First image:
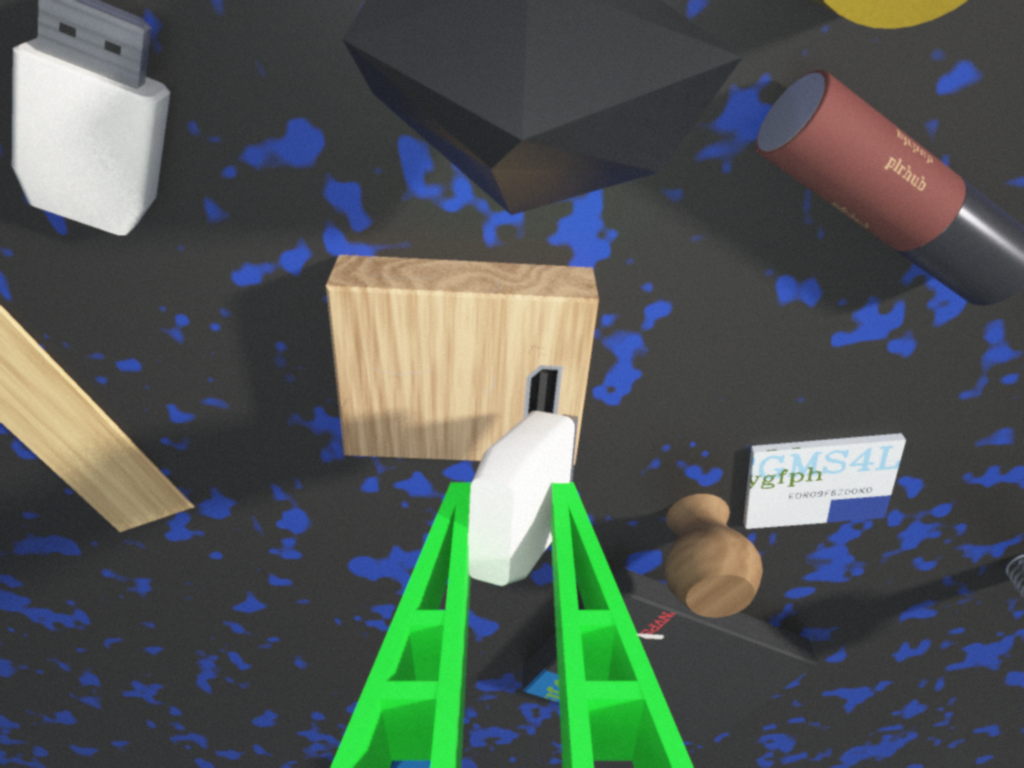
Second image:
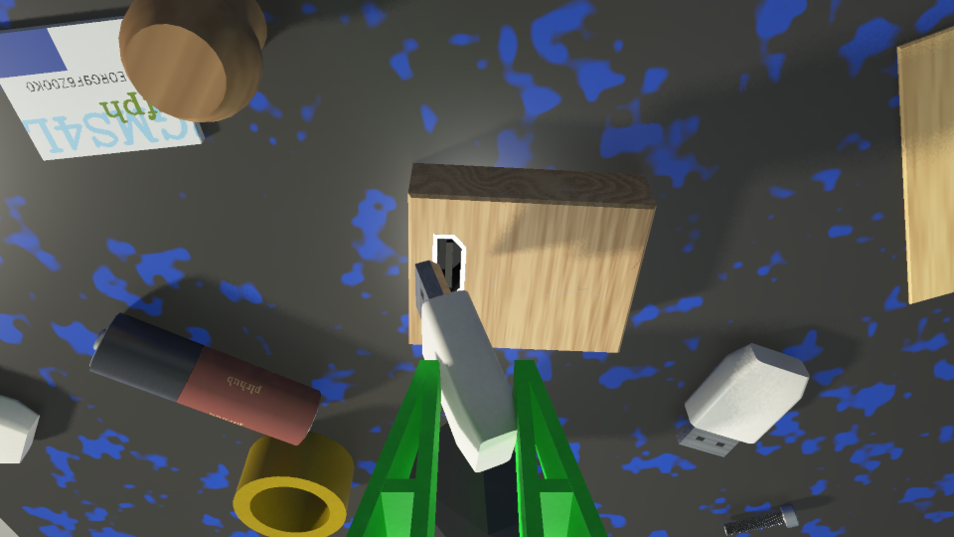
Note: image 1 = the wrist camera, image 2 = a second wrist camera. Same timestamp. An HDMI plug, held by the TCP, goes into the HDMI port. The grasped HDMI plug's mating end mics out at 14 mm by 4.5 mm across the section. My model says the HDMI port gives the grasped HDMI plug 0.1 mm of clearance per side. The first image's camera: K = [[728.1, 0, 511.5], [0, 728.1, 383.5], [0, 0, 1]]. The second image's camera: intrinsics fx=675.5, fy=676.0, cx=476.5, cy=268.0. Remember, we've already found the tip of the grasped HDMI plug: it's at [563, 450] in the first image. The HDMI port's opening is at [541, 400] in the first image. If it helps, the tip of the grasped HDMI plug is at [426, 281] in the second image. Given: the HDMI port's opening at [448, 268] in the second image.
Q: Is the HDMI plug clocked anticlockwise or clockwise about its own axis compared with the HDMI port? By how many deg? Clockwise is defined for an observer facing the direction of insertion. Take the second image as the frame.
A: Anticlockwise, 3°

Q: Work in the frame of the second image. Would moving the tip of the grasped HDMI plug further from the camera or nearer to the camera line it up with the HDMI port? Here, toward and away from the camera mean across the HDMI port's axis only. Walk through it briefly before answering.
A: The second image: leading end at [426, 281], HDMI port at [448, 268]
The first image: leading end at [563, 450], HDMI port at [541, 400]
Let g be the gap along the axis, d the offset away from the second image's camera, and s the offset to the right in the second image
s ≈ -4.0 mm
In the second image it looks 2.6 mm out along the axis: 0.61 g + 0.79 d + 0.02 s = 2.6
In the first image it looks 9.2 mm out along the axis: 0.61 g - 0.78 d - 0.13 s = 9.2
Solving: g = 9.3 mm, d = -3.8 mm
Answer: Further

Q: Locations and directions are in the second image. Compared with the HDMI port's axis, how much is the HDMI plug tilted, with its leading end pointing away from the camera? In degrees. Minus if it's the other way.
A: -18

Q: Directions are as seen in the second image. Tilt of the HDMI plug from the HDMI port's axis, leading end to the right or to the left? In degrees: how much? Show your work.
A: Leading end at [426, 281]
30 mm back along its center line: [487, 429]
If it were straight, that would be at [414, 407]
The difference has a component of 75.8 px to the right
At about 6.47 px/mm, that's 75.8 / 6.47 = 11.7 mm
Its tail end leans asin(11.7 / 30) = 23° that way, so its leading end points to the left
Answer: Left, 23°
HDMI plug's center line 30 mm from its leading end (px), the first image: [500, 520]
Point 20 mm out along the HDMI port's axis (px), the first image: [545, 474]
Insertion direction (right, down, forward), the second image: [0.00, -0.61, 0.79]
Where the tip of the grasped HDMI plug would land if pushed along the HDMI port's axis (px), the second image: [429, 251]
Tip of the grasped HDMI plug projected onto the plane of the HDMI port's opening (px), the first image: [560, 417]

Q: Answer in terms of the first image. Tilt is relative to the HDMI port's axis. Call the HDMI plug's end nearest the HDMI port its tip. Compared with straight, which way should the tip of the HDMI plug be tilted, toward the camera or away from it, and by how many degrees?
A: Toward the camera, 22°

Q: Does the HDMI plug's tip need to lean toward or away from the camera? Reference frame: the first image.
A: It needs to lean toward the camera.

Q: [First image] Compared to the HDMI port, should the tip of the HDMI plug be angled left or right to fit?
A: Left.

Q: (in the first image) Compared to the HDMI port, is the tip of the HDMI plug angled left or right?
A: Right.
